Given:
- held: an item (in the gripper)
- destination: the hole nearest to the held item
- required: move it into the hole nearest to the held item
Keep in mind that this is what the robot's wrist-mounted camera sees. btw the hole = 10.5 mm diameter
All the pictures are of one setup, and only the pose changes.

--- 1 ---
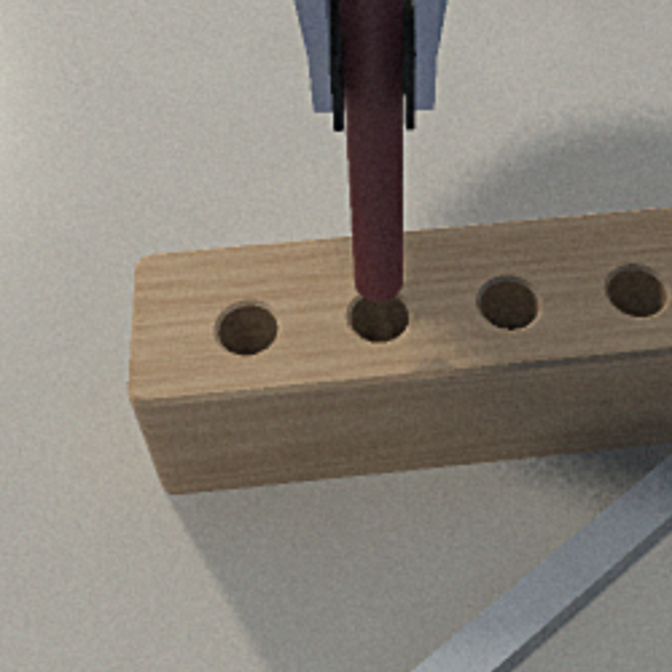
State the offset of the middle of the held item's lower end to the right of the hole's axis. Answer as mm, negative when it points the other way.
0.0

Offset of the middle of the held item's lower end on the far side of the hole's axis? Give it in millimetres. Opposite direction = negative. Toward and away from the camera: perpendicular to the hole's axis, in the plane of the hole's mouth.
0.0
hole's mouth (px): [379, 315]
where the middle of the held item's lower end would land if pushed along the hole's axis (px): [379, 315]

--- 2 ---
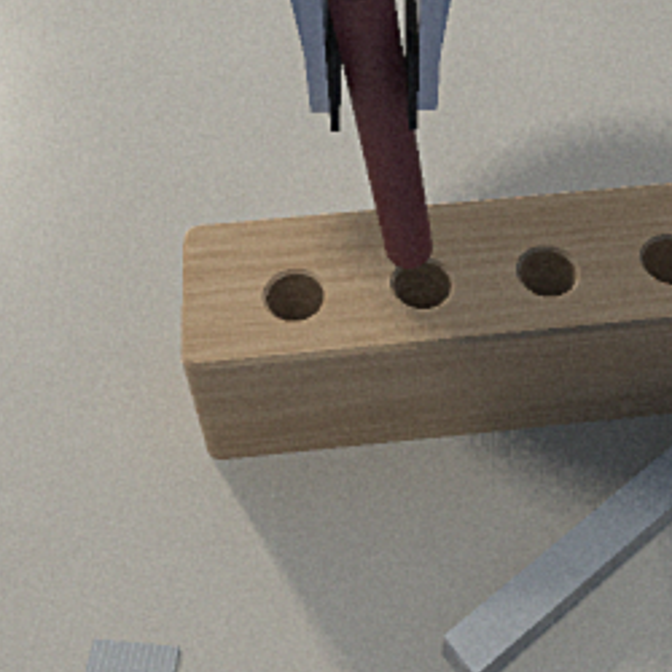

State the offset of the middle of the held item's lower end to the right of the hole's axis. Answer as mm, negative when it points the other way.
-2.5

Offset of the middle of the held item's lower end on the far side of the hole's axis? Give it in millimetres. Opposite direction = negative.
-1.3
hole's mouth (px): [422, 283]
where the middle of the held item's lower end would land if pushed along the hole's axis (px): [408, 288]

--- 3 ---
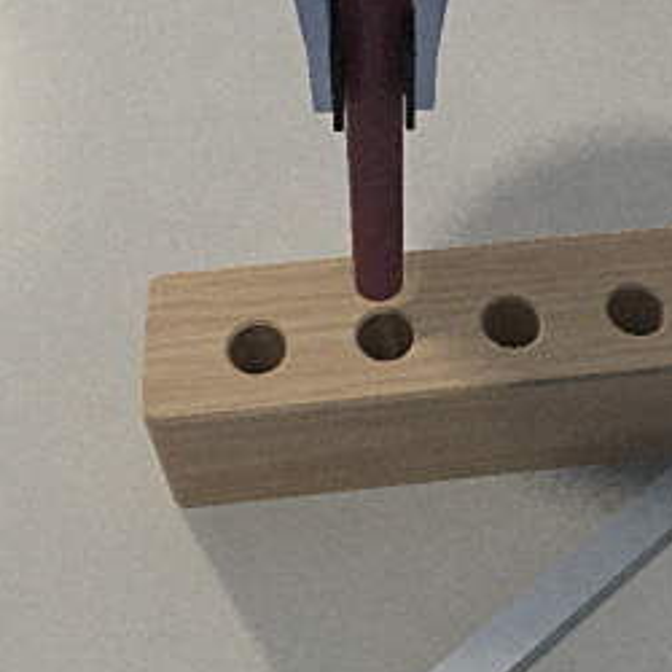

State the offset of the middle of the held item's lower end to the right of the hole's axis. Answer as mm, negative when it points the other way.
-1.0

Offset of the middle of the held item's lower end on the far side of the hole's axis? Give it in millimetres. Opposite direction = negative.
-0.3
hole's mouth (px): [385, 334]
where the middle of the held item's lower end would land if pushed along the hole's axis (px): [380, 335]

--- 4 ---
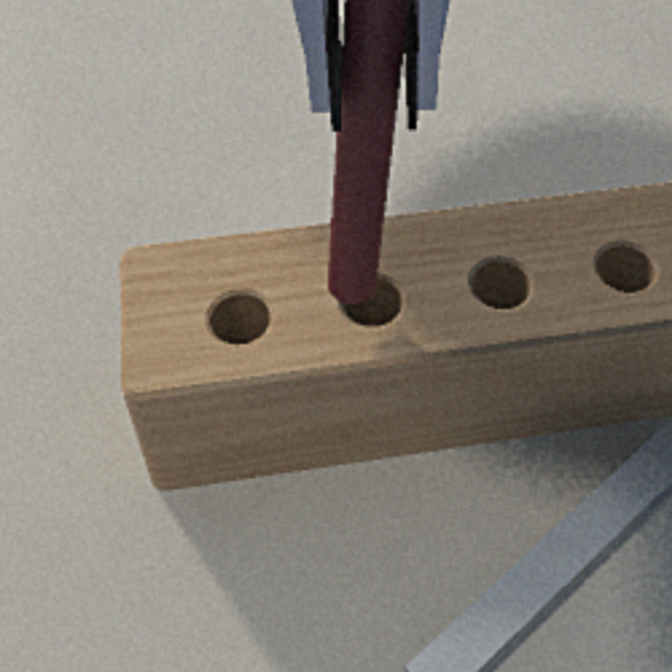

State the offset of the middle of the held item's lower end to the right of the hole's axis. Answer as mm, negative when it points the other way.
-3.6

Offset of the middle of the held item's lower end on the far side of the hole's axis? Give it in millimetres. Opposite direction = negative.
-2.1
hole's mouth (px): [372, 299]
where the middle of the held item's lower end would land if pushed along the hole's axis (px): [352, 309]

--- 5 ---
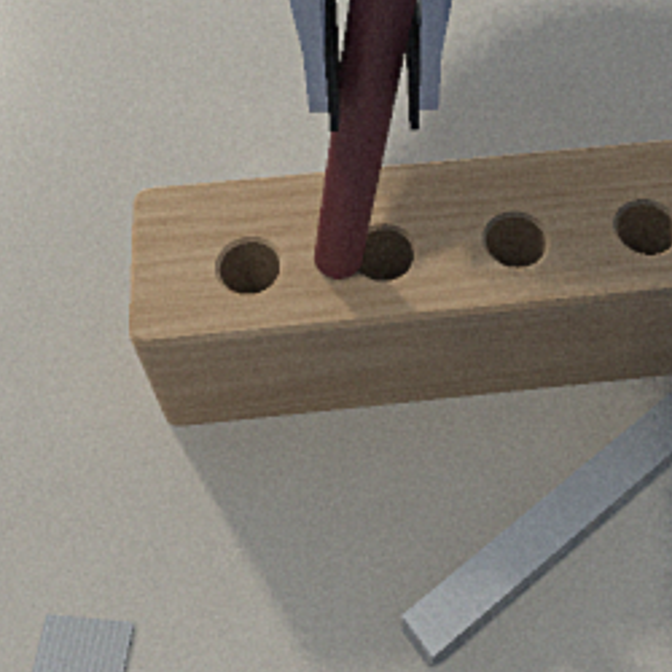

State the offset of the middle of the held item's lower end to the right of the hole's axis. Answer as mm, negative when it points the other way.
-8.0

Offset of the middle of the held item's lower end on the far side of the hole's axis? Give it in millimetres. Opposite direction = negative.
-1.0
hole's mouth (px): [383, 252]
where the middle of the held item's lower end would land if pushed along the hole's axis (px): [338, 260]

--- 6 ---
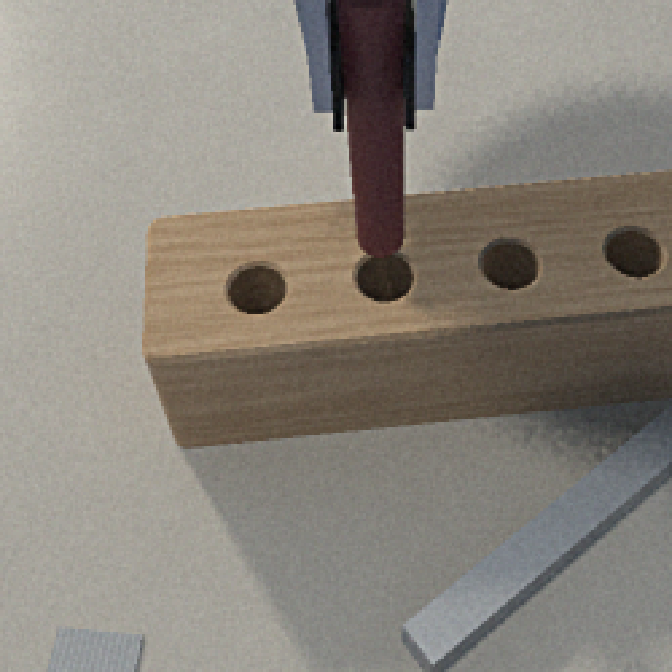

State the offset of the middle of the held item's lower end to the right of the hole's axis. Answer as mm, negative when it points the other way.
-0.6

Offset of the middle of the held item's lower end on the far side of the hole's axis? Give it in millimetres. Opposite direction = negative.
0.5
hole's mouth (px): [384, 275]
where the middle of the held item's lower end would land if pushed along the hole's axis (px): [381, 273]

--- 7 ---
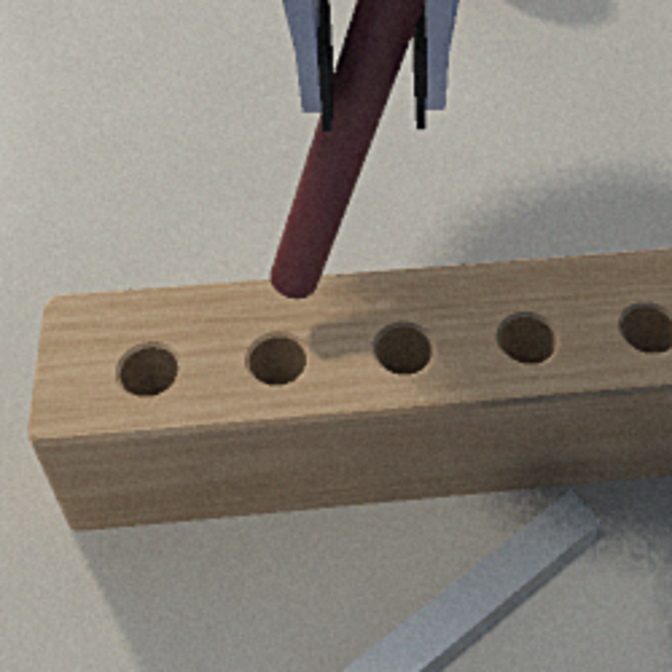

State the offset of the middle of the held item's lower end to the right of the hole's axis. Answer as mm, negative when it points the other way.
4.2

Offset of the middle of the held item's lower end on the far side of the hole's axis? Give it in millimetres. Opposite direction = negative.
0.9
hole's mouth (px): [277, 358]
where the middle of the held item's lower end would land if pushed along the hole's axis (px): [299, 352]

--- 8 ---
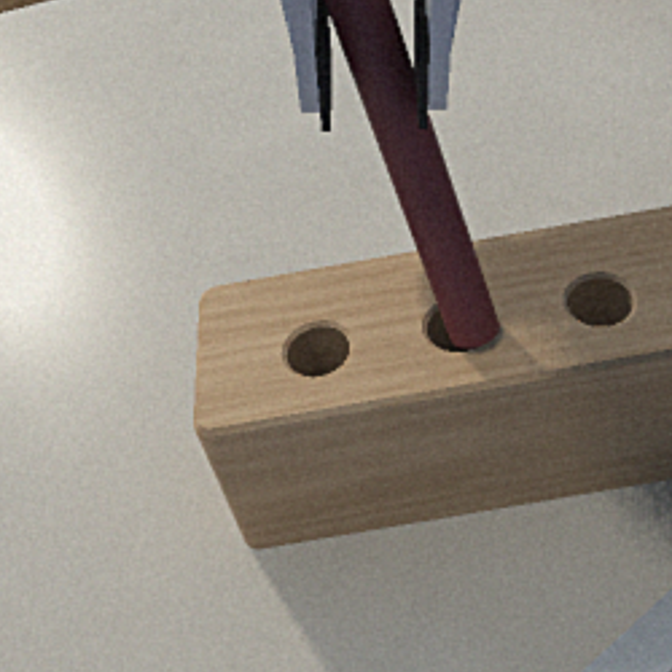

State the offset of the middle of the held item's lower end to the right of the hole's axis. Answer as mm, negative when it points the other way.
2.5

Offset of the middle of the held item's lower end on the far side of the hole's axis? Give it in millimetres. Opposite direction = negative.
-2.7
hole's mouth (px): [458, 323]
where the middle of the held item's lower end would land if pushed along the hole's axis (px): [475, 334]
